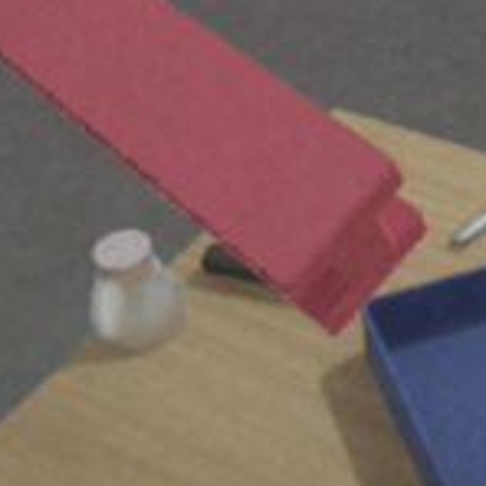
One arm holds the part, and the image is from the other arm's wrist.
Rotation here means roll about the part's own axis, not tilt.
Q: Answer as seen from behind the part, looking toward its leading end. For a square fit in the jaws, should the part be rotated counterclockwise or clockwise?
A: Counterclockwise

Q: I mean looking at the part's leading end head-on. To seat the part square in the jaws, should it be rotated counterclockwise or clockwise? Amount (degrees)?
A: Clockwise, 25 deg

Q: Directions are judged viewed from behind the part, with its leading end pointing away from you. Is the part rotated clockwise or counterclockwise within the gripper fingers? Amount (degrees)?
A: Clockwise, 25 deg
